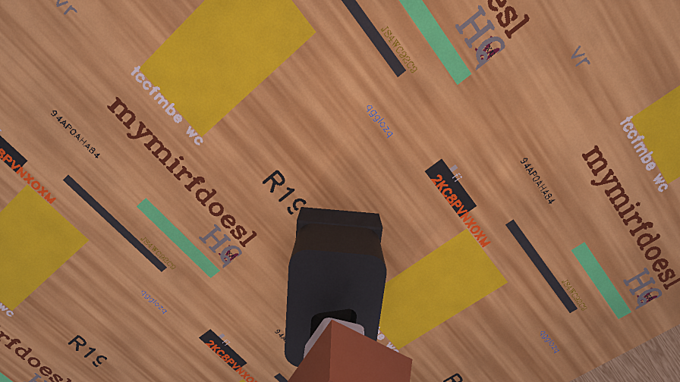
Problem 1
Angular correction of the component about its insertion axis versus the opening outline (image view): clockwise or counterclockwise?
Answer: counterclockwise
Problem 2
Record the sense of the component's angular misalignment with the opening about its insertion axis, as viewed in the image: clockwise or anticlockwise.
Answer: clockwise
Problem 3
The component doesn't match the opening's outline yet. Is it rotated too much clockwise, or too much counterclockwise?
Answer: It's rotated too much clockwise.
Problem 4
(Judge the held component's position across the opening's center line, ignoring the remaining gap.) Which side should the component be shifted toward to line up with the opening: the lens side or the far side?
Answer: the far side
